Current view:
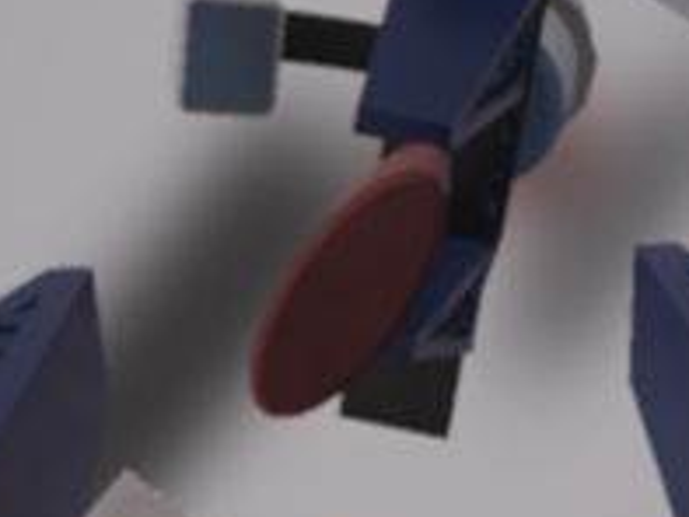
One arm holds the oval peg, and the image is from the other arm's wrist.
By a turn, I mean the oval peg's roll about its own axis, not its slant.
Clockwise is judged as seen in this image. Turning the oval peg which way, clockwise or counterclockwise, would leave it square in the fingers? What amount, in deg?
25° counterclockwise
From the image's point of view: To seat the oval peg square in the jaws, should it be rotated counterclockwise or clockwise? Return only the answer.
Counterclockwise
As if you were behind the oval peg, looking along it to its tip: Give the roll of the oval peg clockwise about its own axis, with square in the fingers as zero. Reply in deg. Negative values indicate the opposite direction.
-25
